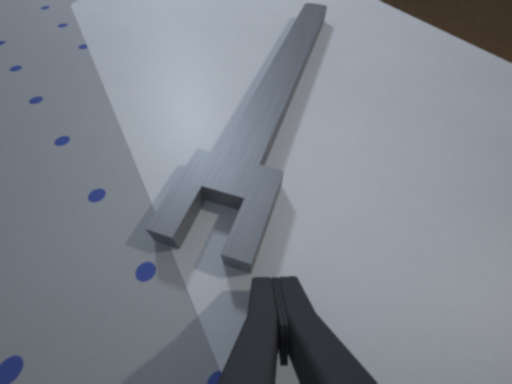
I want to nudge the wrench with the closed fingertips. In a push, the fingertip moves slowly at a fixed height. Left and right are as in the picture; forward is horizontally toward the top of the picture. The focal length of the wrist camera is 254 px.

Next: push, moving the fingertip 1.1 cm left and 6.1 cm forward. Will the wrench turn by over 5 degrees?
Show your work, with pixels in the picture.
The push goes from (274, 292) to (251, 180).
In the picture, it goes mostly up.
The center of mass is at (275, 94).
The push's line passes left of the center of mass.
Pushing up, left of the center of mass, turns it clockwise.
Answer: Yes
